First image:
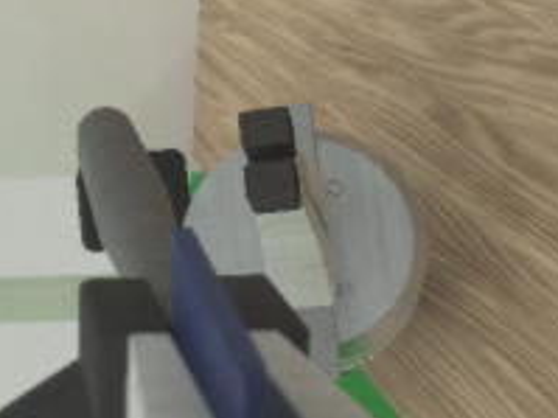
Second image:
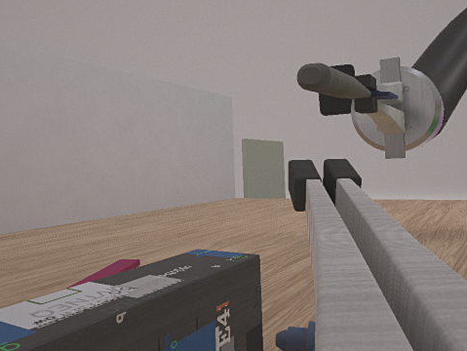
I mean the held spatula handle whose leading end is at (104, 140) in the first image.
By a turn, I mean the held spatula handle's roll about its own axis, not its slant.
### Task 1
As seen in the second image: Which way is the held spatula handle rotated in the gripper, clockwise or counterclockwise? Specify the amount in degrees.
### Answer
clockwise, 4°
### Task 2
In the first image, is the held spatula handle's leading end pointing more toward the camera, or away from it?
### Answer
away
